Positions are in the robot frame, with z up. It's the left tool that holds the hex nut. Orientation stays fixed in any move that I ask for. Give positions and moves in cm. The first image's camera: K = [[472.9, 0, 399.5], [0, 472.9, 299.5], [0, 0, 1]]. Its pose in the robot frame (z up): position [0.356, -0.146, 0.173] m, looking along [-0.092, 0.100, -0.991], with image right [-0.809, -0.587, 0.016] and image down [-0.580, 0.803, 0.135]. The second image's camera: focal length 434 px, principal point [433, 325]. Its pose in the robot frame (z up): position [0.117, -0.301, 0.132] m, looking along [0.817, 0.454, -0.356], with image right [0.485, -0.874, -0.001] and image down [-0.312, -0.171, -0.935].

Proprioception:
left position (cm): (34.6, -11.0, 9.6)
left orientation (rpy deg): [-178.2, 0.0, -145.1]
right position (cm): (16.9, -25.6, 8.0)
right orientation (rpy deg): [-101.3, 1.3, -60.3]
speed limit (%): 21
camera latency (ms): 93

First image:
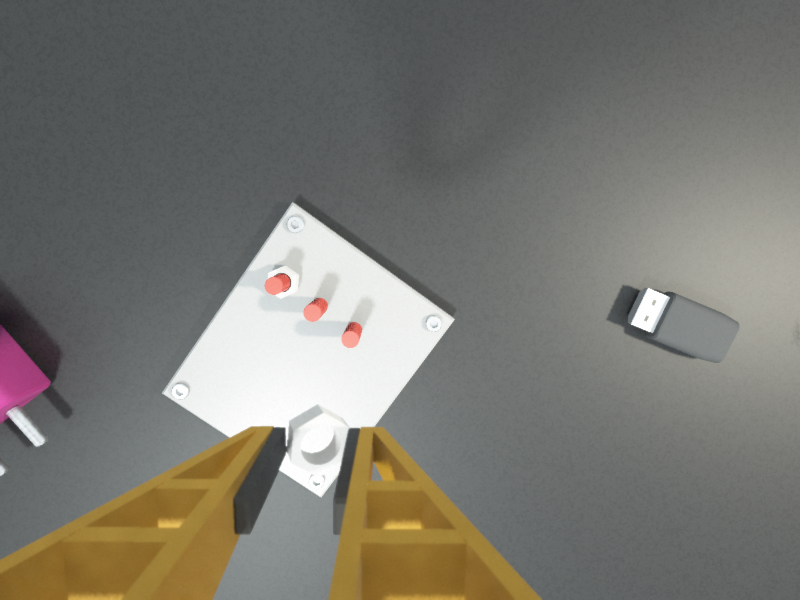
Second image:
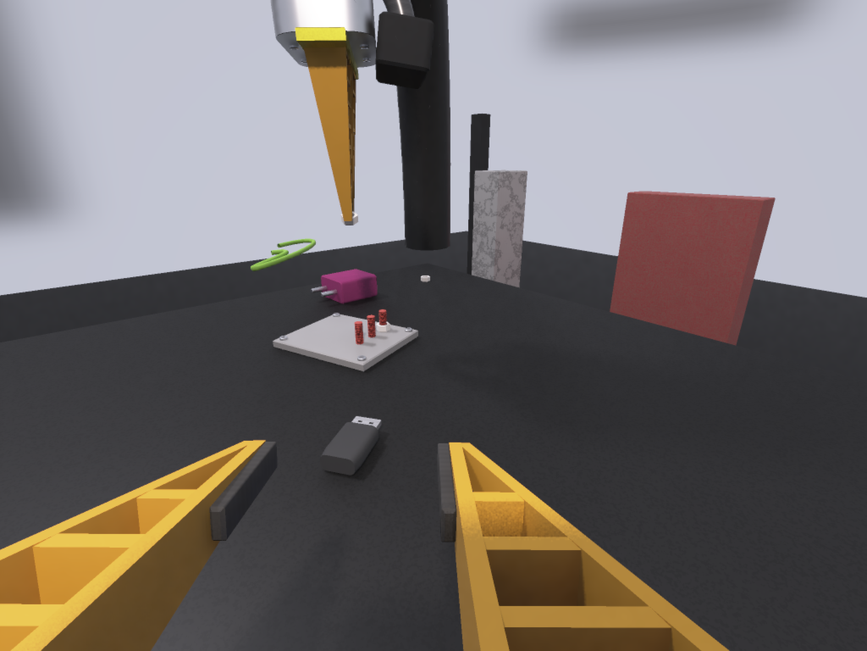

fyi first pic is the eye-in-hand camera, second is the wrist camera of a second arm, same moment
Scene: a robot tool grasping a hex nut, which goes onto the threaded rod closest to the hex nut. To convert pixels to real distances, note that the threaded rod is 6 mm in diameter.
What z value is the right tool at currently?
8.0 cm
